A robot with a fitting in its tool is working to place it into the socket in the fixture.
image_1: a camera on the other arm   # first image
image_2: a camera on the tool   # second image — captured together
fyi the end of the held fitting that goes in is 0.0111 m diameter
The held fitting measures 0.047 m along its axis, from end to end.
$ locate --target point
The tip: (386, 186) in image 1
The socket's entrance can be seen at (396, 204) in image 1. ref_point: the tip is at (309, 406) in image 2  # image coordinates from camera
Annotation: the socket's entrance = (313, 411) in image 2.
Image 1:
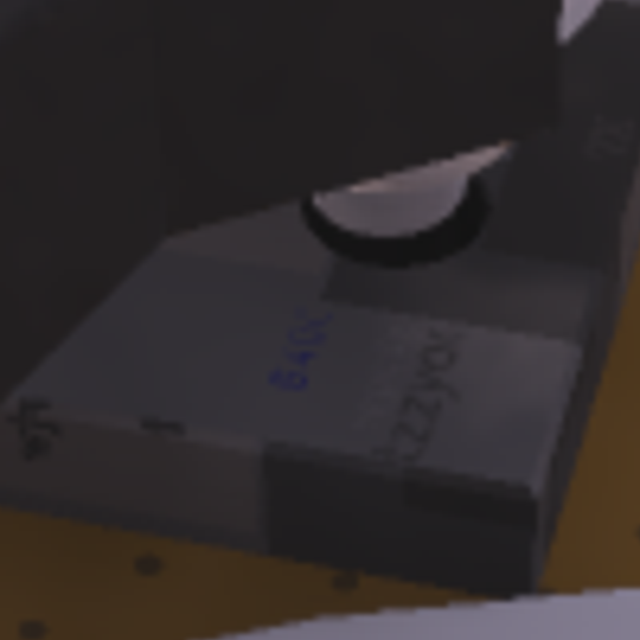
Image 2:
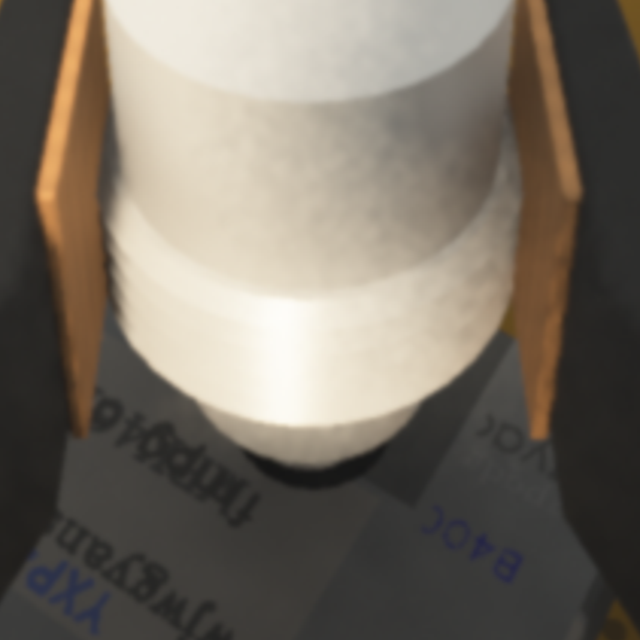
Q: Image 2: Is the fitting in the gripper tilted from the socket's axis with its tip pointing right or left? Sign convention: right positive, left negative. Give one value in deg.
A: 0
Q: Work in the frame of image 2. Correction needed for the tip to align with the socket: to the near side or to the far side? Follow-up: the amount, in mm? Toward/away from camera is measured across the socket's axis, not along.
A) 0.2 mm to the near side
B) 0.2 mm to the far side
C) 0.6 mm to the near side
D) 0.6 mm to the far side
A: D
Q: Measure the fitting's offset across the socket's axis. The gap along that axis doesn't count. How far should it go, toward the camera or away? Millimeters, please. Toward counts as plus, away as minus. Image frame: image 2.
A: -0.6 mm
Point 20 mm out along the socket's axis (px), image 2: (313, 245)
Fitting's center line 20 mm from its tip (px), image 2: (309, 238)
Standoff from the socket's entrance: 1.6 mm
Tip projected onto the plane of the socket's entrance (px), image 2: (309, 418)
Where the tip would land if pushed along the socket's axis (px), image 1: (386, 203)
